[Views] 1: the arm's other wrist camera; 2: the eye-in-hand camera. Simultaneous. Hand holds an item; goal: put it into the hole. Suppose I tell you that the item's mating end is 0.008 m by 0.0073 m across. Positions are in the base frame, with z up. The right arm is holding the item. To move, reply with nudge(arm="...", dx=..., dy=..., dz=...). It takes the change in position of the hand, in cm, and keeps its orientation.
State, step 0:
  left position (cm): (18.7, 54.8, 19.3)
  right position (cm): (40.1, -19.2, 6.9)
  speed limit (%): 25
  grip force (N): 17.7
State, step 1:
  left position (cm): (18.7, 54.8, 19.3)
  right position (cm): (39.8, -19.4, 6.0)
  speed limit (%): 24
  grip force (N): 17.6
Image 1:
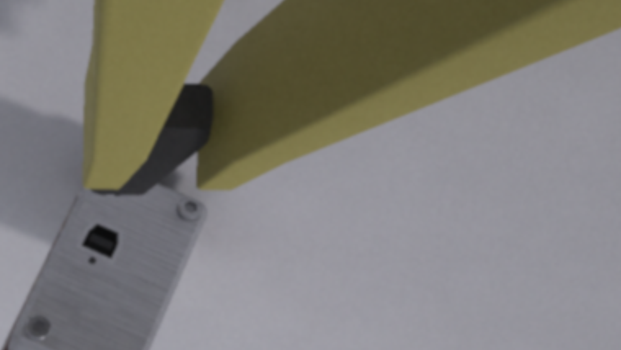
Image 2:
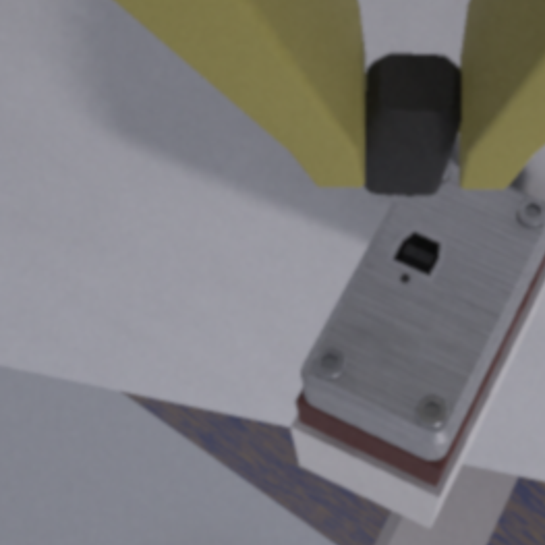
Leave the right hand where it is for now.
nudge(arm="right", dx=0.0, dy=0.0, dz=0.0)
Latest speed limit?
24%
